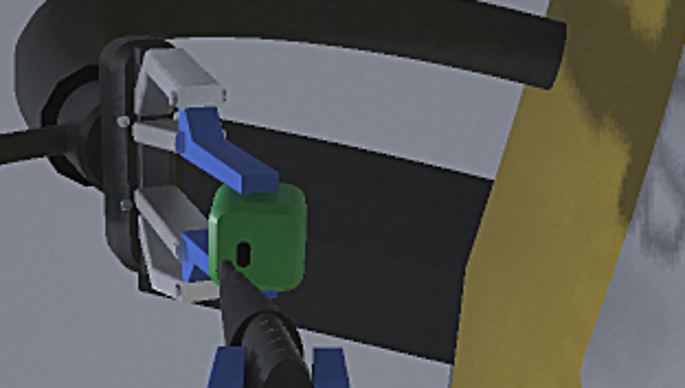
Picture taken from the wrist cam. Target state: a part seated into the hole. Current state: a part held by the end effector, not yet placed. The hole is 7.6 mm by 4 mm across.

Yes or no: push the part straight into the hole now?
No. Tilt the part's back end 10.0 degrees to the left and 8.7 degrees away from the viewer, pivoting on its leading end. Turn it 2.4 degrees clockwise, as seen from its back end. Move the part 4 mm to the right and 2 mm away from the viewer. Then guide it straight in.
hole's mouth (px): (243, 254)
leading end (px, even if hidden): (225, 271)
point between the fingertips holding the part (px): (279, 374)
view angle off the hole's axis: 22.2 degrees
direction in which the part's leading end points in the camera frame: [-0.19, -0.38, 0.91]
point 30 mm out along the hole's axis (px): (237, 300)
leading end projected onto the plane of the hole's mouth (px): (230, 245)
